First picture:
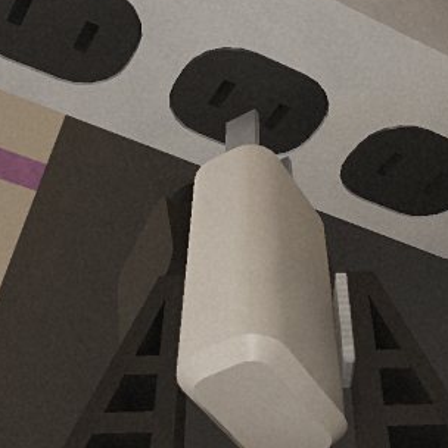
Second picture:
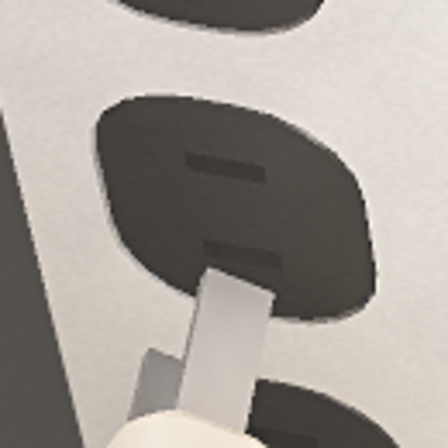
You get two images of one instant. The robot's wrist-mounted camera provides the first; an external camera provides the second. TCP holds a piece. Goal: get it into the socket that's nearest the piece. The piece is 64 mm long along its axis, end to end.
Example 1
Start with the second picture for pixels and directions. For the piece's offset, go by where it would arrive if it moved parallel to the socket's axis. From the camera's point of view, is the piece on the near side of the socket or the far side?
The far side.
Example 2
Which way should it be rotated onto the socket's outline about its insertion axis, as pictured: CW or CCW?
CCW
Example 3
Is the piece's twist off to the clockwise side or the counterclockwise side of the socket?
clockwise
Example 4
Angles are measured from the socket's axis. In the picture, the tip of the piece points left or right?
left
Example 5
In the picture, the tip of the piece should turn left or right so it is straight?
right
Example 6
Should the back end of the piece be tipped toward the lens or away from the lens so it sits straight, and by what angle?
Away from the lens, 8°
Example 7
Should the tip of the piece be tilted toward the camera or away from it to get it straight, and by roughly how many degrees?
Toward the camera, 8°
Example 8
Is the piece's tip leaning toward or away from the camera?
It's leaning away from the camera.
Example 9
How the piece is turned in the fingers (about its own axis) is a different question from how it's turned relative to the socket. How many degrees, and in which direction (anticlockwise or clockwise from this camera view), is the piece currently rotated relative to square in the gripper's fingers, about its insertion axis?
29°, anticlockwise
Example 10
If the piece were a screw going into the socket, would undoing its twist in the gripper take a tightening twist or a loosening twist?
It would take a tightening twist of 29 degrees.
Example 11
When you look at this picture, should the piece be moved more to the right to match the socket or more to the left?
left
